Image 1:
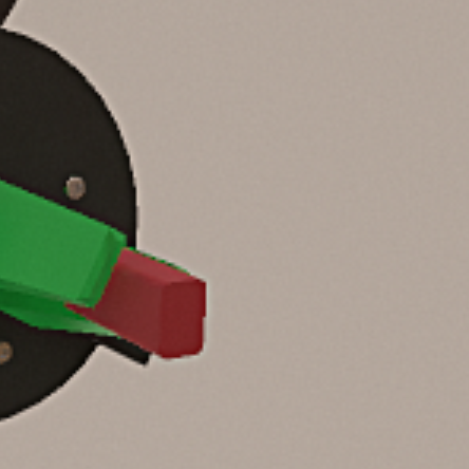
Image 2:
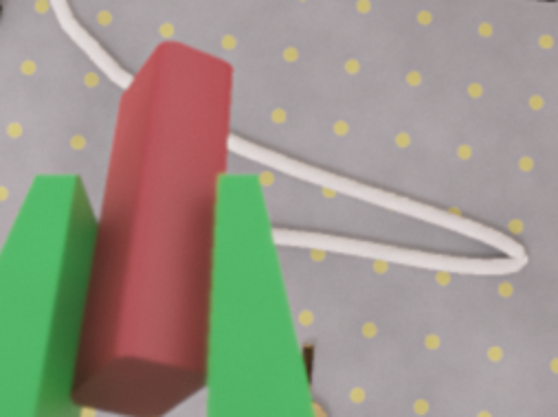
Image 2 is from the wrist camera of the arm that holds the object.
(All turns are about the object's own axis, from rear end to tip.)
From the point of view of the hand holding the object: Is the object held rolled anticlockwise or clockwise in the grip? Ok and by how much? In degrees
Clockwise, 31 deg

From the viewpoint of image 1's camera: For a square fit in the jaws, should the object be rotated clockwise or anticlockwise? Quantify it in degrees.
Clockwise, 31 deg
